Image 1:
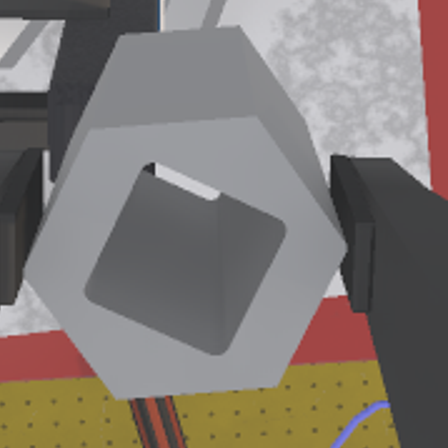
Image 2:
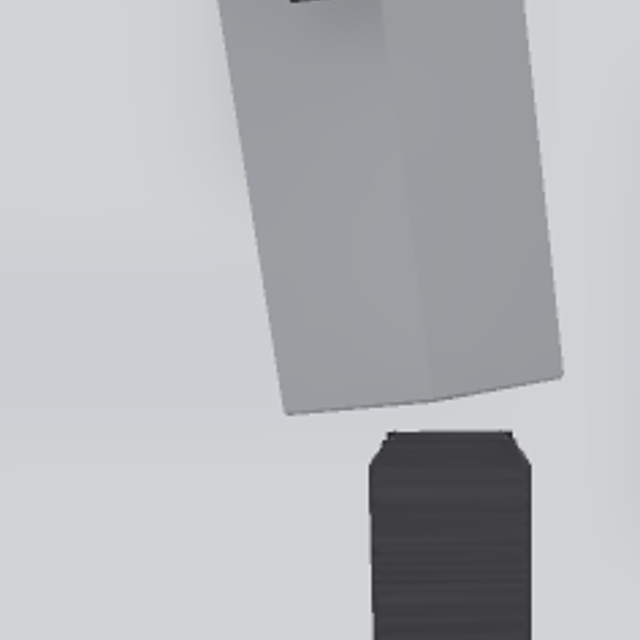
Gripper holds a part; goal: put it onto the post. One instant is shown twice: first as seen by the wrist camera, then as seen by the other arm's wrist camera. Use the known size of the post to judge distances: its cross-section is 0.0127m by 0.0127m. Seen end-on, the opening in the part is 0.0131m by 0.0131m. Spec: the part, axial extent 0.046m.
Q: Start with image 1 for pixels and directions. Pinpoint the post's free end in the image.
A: (101, 141)

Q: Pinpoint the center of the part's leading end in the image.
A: (188, 129)

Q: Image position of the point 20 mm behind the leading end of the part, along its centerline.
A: (187, 176)

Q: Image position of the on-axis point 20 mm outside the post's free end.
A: (93, 209)

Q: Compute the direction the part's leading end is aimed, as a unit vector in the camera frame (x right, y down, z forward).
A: [-0.02, -0.19, 0.98]

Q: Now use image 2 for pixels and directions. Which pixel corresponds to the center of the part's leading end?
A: (418, 392)

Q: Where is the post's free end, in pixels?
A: (449, 434)

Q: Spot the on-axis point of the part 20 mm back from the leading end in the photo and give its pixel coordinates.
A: (385, 149)

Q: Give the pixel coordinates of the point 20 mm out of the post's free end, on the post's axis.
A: (445, 174)

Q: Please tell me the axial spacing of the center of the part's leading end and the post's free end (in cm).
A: 0.29

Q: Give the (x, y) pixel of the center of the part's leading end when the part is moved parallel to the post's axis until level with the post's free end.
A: (418, 426)

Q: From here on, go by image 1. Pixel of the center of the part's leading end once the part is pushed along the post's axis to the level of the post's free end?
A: (187, 121)

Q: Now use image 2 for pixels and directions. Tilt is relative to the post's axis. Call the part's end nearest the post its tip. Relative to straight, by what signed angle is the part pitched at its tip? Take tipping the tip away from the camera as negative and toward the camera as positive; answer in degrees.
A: -2°

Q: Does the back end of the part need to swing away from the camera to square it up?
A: Yes

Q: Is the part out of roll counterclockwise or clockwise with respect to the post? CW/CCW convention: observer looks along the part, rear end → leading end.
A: Clockwise

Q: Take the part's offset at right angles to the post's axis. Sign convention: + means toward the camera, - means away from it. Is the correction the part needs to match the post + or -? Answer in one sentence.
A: The correction is +.

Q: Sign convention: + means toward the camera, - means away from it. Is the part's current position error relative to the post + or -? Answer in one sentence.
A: The error is -.

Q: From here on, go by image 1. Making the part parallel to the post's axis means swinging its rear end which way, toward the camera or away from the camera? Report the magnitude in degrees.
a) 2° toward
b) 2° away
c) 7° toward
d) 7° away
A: d

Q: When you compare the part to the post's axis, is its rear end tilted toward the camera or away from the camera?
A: Toward
